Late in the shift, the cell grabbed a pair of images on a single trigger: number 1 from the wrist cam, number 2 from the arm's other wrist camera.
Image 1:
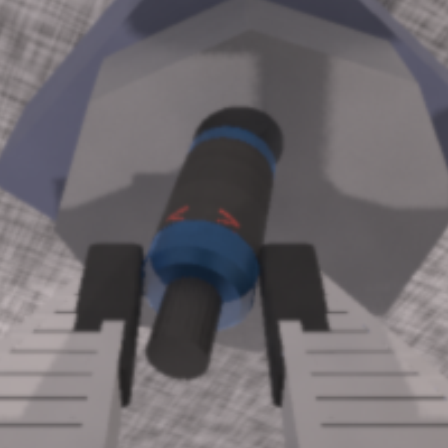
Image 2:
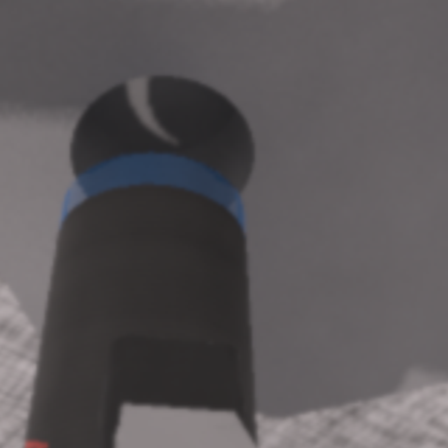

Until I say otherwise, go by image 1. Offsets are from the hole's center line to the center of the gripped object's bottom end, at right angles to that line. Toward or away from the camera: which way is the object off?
Toward the camera
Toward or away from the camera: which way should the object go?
Away from the camera
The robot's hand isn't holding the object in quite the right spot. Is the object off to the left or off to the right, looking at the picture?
It's off to the left.
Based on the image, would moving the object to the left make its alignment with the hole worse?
Yes
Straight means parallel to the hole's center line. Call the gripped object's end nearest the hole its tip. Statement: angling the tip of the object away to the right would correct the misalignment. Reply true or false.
false
